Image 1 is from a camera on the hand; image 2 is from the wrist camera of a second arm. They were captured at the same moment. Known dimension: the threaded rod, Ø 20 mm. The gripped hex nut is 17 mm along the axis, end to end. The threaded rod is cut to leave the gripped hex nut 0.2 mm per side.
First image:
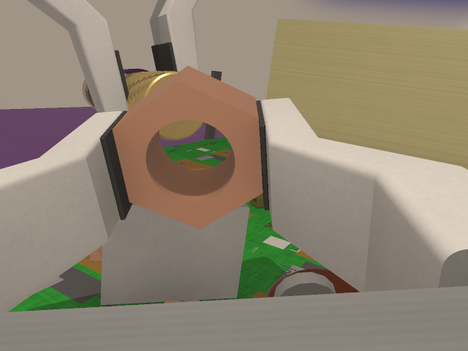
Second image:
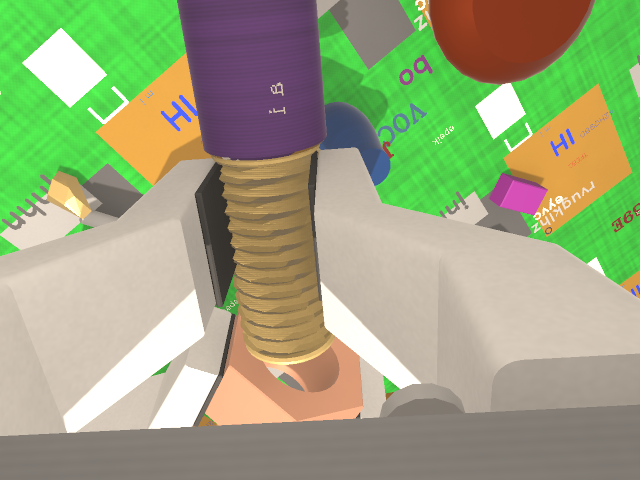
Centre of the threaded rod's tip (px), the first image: (176, 107)
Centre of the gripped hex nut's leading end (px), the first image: (197, 135)
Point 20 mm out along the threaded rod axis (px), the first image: (205, 113)
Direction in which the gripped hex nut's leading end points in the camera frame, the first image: [0.01, -0.45, 0.89]
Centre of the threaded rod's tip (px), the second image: (290, 337)
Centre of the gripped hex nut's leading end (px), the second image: (300, 355)
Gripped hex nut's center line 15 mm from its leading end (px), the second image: (276, 394)
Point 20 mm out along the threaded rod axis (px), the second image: (300, 409)
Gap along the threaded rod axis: 10.4 mm
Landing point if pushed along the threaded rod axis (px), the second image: (295, 318)
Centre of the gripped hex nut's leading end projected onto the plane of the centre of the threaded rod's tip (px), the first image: (183, 130)
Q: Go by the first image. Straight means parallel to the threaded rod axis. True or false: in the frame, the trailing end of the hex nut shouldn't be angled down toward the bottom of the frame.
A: True
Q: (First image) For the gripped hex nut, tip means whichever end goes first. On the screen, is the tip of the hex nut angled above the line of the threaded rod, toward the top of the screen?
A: Yes
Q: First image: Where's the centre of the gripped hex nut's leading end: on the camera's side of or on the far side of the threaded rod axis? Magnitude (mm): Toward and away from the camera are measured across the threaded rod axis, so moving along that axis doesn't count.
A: Far side, 3.9 mm
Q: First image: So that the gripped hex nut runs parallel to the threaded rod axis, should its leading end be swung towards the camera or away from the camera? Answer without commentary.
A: Towards
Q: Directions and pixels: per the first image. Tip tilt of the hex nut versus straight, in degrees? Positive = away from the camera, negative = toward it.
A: +23°
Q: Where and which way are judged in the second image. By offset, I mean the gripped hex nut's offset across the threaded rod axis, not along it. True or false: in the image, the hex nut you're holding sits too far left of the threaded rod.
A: False
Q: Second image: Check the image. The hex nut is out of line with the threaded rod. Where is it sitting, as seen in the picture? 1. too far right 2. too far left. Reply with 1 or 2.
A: 1
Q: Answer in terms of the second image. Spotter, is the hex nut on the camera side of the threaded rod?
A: No
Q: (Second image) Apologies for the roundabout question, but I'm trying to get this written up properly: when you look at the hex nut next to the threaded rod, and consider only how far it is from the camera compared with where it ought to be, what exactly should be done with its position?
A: Move it closer to the camera
